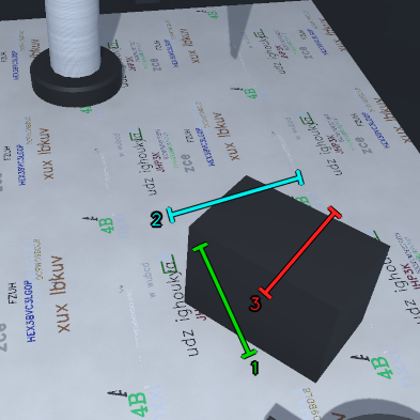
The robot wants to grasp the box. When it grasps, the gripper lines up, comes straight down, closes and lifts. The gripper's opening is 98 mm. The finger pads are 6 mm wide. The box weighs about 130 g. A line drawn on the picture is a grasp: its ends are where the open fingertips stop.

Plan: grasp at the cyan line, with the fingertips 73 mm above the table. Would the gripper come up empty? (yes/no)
yes
